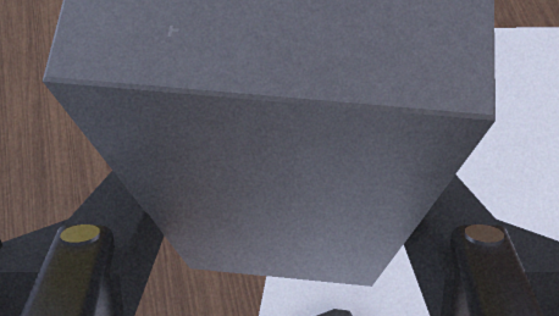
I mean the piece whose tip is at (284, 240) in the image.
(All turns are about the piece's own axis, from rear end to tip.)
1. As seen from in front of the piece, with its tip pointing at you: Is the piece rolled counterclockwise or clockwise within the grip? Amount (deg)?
6° counterclockwise

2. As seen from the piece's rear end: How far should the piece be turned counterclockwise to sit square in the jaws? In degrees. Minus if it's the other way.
6
